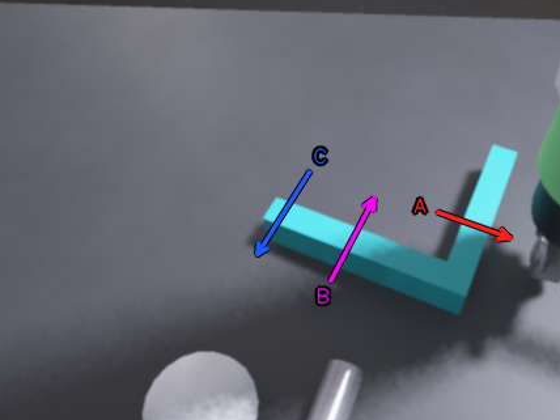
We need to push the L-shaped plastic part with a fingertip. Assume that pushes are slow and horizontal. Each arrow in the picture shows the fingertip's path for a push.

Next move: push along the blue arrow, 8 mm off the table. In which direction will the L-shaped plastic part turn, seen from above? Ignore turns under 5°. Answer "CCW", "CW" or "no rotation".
CCW
